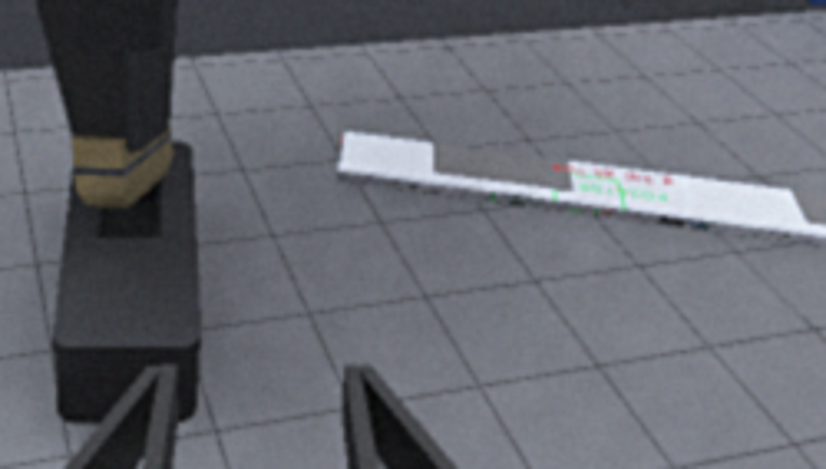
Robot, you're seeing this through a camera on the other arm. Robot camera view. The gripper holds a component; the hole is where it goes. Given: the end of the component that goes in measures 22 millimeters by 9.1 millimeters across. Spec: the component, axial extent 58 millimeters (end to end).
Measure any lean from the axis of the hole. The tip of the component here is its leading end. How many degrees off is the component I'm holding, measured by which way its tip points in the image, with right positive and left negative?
5.2°

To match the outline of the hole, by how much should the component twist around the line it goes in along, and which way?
Anticlockwise, 21.6°.

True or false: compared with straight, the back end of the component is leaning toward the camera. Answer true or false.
false

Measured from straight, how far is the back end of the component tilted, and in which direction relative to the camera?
16.7°, away from the camera

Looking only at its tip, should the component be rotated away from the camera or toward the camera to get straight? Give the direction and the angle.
Away from the camera, 16.7°

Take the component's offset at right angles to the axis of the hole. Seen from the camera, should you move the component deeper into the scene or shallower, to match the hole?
Deeper
